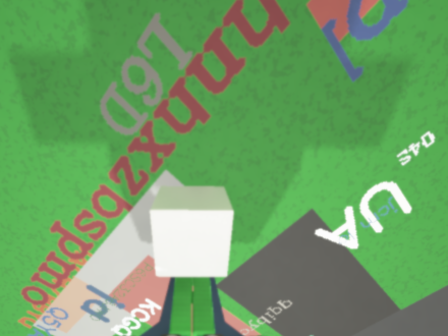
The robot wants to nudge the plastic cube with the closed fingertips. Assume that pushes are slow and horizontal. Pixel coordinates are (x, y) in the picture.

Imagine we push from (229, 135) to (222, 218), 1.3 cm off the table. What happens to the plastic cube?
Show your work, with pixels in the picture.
In the picture, it goes mostly down.
The center of mass is at (191, 228).
The push's line passes right of the center of mass.
Pushing down, right of the center of mass, turns it clockwise.
Answer: It slides, and turns clockwise by about 20° (seen from above).
